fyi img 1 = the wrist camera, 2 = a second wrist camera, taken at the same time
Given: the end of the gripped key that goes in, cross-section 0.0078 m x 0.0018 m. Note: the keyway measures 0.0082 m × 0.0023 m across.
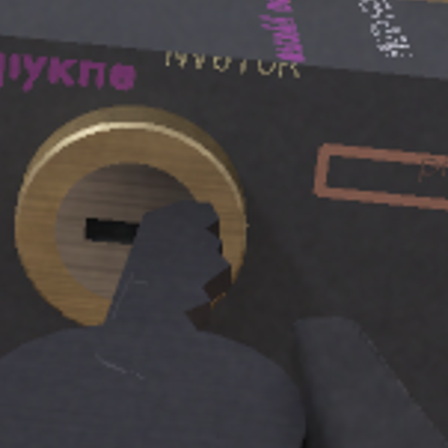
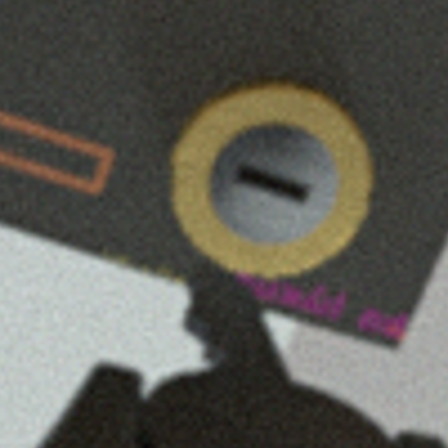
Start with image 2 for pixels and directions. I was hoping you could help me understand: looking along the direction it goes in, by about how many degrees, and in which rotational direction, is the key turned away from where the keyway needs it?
6° counterclockwise
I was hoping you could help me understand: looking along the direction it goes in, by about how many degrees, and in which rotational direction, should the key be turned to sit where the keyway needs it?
6° clockwise
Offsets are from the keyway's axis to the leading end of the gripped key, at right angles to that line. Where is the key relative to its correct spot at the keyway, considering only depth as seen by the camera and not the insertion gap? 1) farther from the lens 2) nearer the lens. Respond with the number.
1
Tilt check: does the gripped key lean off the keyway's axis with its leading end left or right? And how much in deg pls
7° left
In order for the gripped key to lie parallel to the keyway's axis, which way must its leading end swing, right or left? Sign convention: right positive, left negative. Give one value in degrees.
+7
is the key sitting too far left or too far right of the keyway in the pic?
too far left
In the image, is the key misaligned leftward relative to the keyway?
Yes
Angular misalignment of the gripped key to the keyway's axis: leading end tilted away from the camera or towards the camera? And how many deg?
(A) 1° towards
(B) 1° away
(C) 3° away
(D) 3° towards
D
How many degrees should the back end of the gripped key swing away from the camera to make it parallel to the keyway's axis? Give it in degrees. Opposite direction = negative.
-3
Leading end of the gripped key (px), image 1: (196, 211)
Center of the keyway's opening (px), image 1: (130, 233)
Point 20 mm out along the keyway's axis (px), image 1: (120, 349)
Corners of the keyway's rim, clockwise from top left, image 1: (86, 217), (176, 226), (173, 249), (84, 240)
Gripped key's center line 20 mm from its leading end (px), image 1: (161, 335)
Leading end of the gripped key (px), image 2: (205, 273)
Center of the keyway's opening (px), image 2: (273, 184)
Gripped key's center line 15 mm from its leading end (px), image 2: (232, 348)
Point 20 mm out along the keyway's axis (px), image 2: (292, 259)
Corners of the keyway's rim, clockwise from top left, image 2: (240, 162), (312, 186), (305, 205), (232, 181)
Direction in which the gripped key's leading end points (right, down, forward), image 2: [-0.17, -0.29, 0.94]
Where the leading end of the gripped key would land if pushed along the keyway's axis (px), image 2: (202, 233)
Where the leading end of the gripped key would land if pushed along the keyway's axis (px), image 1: (195, 160)
